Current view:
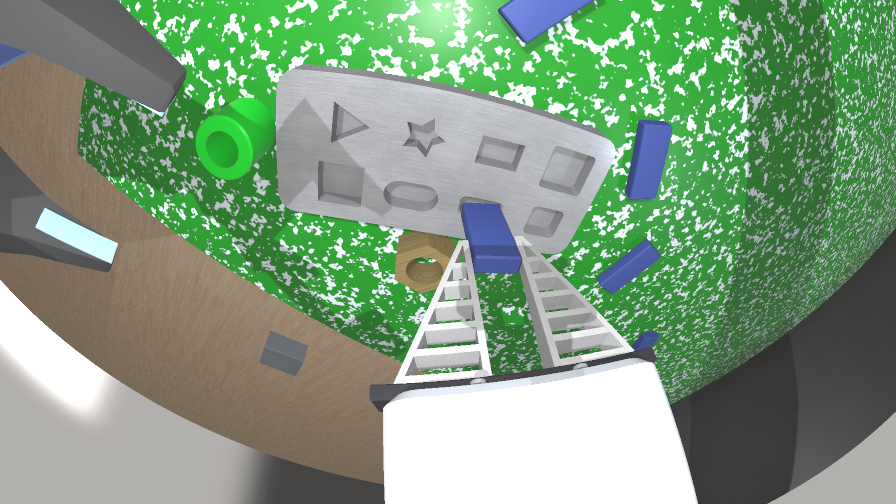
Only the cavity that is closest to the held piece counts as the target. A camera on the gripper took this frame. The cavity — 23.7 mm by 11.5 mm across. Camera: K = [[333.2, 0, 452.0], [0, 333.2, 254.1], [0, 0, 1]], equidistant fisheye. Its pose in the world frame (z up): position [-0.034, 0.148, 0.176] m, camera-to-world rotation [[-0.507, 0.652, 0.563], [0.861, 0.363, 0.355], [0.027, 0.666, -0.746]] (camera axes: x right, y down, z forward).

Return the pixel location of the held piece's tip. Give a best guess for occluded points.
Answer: (480, 210)
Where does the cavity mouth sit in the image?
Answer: (480, 209)
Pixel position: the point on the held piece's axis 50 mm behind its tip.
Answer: (496, 261)
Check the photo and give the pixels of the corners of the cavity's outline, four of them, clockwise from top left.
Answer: (463, 197), (502, 205), (496, 220), (458, 213)
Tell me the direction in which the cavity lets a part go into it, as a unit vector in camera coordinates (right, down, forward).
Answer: [-0.03, -0.67, 0.75]
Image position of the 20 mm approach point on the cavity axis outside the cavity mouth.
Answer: (483, 230)
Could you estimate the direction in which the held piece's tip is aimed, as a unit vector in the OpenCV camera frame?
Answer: [-0.08, -0.58, 0.81]
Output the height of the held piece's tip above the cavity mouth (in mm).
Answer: 3.3 mm
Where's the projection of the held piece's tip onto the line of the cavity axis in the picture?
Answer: (480, 212)
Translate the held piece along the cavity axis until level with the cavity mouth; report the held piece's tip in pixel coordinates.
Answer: (479, 206)
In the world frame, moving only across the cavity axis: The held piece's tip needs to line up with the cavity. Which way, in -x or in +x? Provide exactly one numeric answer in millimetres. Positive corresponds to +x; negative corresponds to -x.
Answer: 1.4
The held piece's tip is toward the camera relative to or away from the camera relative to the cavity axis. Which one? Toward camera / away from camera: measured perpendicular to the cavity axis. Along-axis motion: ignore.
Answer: toward
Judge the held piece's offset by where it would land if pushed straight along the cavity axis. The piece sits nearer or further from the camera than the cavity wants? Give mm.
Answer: Nearer, 2.0 mm.
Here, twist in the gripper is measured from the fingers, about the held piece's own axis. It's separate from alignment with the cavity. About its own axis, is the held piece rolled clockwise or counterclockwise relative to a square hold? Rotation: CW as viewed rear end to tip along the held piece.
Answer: clockwise
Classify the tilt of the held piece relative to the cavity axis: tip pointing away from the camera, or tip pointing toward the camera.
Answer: away
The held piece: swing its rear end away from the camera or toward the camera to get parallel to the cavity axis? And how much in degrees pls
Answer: away, 6°
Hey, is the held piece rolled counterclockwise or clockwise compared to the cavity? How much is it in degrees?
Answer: counterclockwise, 8°
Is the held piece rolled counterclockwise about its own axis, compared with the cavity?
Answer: yes
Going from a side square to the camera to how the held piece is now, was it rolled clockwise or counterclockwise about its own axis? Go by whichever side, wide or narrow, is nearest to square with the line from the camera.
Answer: clockwise
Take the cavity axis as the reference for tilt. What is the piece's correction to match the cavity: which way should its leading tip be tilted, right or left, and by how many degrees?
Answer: Right, 4 degrees
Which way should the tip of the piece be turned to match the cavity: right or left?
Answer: Right
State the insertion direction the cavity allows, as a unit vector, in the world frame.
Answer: [0.00, 0.00, -1.00]
